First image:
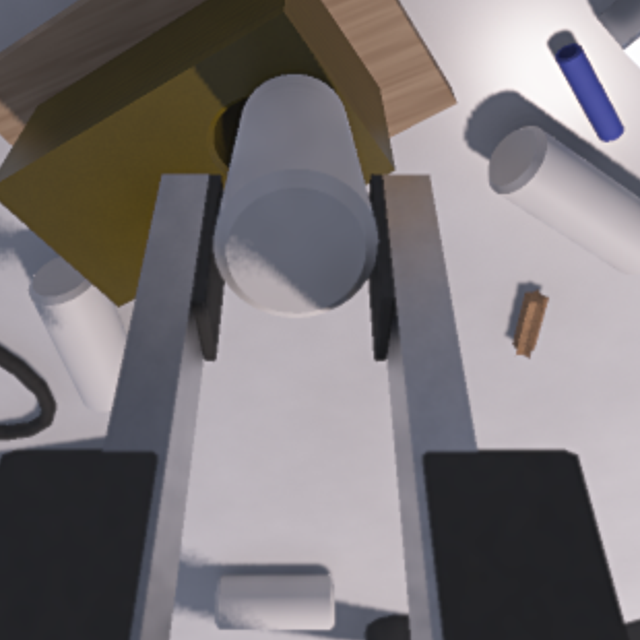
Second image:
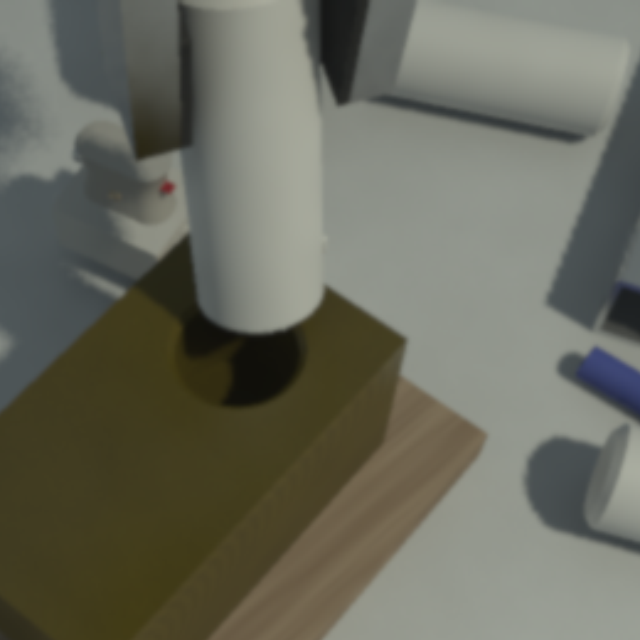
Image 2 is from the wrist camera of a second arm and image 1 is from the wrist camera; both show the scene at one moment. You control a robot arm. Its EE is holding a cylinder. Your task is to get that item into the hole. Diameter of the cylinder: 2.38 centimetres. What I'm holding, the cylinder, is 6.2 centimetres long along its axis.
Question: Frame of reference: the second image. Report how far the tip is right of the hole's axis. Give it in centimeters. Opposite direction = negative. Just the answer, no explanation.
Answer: +0.46
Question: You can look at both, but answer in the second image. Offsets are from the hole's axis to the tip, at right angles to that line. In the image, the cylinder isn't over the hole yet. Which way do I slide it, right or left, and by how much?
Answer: Left, 4.6 mm
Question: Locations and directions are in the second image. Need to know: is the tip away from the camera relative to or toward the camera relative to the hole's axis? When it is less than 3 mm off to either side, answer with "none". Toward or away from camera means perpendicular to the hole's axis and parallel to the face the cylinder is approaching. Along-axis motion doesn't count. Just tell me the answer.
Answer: Away
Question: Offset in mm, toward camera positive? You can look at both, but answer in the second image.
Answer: -9.2 mm
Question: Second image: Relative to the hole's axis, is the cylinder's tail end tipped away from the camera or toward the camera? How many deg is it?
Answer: Away, 15°
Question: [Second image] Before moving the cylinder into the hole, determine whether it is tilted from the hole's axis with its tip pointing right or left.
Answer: Right
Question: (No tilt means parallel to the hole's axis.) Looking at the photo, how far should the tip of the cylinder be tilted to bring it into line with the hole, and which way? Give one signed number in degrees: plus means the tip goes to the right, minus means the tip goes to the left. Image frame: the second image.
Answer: -4°
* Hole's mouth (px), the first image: (263, 143)
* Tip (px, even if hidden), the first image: (294, 123)
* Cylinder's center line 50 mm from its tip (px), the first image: (295, 217)
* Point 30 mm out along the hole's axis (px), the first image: (257, 228)
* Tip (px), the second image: (261, 299)
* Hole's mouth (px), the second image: (237, 348)
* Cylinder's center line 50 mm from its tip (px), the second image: (242, 35)
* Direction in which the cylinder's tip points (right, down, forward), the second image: [0.09, 0.60, 0.80]
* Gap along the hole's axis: 0.28 cm
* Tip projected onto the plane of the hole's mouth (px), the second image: (260, 308)
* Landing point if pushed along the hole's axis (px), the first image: (294, 116)
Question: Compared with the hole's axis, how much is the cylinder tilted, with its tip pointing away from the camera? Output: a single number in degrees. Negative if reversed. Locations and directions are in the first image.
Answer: +16
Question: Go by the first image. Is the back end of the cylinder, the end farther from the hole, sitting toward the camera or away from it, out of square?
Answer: Toward the camera
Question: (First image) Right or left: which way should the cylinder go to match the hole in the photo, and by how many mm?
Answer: Left, 6.7 mm
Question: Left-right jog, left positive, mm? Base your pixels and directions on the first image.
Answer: 6.7 mm
